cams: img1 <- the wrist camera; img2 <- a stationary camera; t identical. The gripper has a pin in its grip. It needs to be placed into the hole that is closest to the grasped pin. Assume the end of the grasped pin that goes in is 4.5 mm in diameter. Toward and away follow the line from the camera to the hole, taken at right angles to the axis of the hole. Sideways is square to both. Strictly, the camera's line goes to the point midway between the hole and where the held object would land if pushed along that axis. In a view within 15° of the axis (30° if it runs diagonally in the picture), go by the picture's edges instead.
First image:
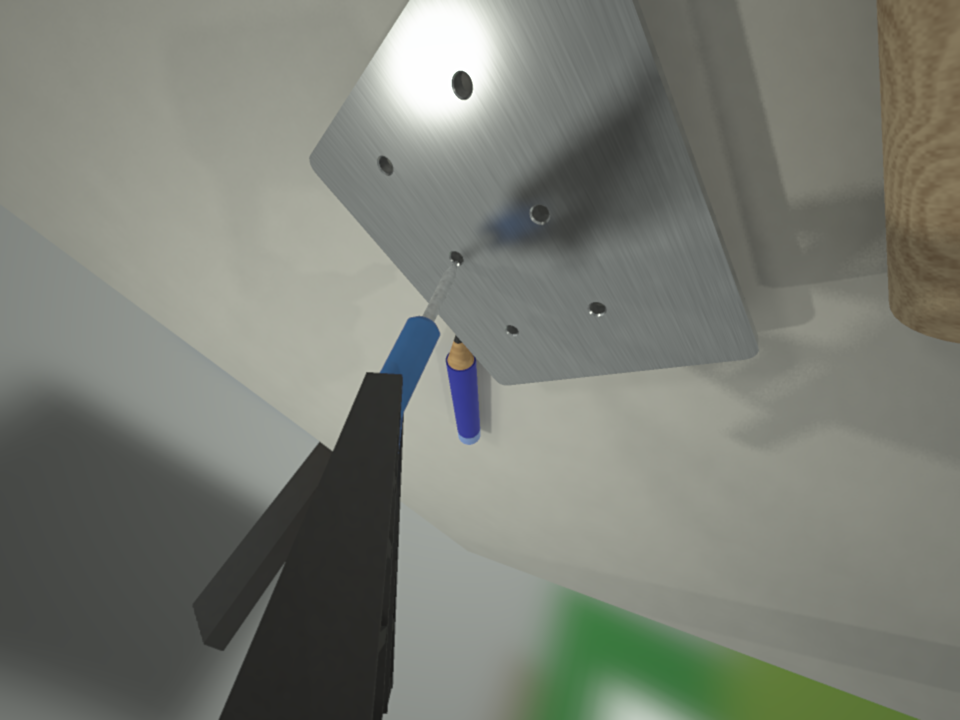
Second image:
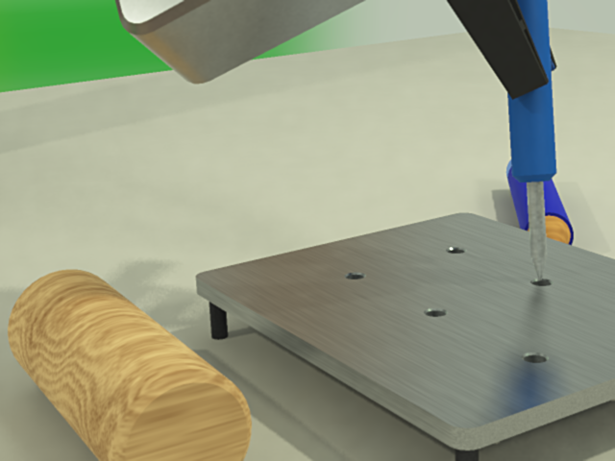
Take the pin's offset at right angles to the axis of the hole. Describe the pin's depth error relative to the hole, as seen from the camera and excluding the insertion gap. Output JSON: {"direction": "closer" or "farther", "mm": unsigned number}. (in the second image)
{"direction": "farther", "mm": 1}
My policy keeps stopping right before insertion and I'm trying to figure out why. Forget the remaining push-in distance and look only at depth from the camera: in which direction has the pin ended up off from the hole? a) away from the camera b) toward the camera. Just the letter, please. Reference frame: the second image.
a
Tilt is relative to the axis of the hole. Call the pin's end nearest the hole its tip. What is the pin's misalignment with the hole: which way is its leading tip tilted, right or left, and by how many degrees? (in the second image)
Right, 4 degrees
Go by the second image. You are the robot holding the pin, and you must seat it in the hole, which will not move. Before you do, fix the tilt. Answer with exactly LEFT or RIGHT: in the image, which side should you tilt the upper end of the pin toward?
RIGHT
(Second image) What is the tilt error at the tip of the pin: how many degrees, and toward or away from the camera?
13° toward the camera
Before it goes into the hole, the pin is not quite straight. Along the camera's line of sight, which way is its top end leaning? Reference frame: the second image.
Away from the camera
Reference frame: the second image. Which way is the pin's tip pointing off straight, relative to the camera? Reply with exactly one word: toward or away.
toward
